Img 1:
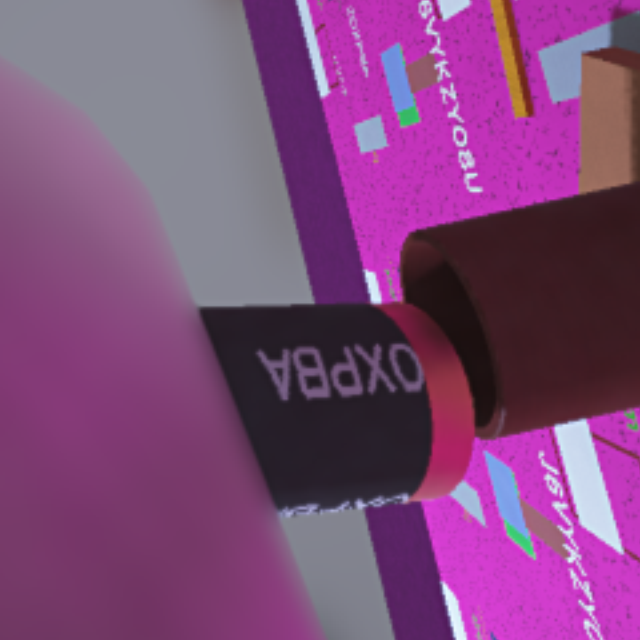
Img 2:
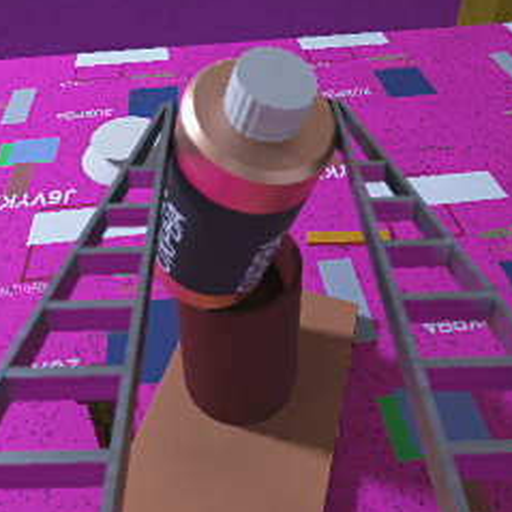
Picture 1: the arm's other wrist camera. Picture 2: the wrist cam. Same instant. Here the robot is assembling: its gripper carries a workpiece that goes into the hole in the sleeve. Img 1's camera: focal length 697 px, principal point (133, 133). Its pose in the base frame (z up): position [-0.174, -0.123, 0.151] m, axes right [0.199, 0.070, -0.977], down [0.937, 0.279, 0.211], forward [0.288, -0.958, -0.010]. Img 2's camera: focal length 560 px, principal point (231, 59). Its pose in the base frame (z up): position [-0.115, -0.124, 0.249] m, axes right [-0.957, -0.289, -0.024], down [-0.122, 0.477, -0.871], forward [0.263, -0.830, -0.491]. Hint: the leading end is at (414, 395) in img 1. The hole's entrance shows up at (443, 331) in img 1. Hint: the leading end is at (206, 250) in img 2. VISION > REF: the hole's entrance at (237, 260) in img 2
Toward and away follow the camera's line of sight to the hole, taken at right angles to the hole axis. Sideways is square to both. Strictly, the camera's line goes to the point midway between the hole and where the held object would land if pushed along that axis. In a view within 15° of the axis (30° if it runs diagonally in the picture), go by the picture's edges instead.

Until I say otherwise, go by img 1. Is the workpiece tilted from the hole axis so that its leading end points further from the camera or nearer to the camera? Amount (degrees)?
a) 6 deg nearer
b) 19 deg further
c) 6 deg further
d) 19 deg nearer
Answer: b
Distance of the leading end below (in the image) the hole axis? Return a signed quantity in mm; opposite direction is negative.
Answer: 11.4
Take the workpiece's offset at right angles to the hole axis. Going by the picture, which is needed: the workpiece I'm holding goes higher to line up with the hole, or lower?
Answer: higher
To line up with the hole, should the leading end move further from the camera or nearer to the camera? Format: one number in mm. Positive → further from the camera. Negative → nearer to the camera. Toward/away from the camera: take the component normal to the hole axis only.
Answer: 1.3
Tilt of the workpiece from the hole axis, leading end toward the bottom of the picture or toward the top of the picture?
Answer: Down
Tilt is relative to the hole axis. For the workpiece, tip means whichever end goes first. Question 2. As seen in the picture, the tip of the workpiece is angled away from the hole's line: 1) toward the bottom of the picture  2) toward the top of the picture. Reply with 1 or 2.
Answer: 1
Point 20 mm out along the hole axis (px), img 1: (356, 350)
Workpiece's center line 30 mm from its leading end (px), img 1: (288, 404)
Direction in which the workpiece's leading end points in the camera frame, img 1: [0.96, 0.04, 0.26]
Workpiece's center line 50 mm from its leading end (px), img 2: (240, 165)
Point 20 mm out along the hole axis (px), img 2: (236, 218)
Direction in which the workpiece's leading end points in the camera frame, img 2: [-0.22, 0.70, 0.68]
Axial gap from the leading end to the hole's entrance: 11.2 mm
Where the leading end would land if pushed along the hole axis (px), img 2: (208, 273)
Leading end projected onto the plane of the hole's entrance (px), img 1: (465, 384)
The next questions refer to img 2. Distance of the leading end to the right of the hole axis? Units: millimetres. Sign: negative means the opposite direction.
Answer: -10.4
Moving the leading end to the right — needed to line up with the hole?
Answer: Yes
